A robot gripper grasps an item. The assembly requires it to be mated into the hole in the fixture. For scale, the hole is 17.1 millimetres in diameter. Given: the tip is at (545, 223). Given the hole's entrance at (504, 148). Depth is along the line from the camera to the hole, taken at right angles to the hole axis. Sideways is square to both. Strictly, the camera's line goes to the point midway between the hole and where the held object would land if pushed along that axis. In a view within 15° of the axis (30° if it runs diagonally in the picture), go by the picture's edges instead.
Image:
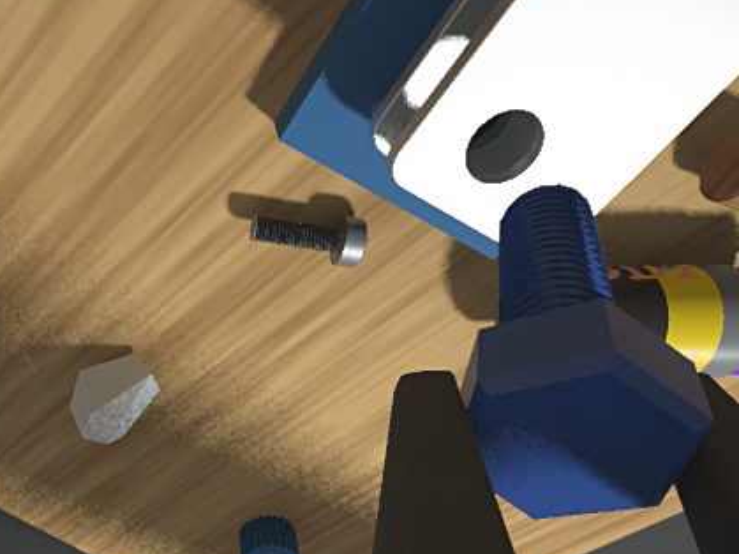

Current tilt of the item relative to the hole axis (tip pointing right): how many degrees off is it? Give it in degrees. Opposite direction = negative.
12

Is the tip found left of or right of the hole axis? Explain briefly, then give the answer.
Tip at (545, 223), hole at (504, 148)
Gap along the axis ≈ 33.6 mm
Pushed straight in, it lands at (485, 150)
Its miss has a component of 16.2 px left
Scale that way ≈ 5.23 px/mm
Offset = 16.2 / 5.23 = 3.1 mm
So: Left

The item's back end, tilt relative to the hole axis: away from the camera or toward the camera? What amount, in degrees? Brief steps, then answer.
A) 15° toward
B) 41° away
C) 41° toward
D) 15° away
Tip at (545, 223)
50 mm back along its center line: (562, 385)
If it were straight, that would be at (694, 403)
The difference has a component of 65.6 px toward the camera
At about 5.02 px/mm, that's 65.6 / 5.02 = 13.1 mm
Its back end leans asin(13.1 / 50) = 15° that way, so its tip points away from the camera
So: A

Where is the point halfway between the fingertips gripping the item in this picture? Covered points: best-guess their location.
(546, 379)

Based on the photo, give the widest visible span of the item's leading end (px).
90 px

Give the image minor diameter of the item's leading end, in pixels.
70 px

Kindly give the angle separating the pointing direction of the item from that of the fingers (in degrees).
24°

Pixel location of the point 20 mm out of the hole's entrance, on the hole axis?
(539, 187)
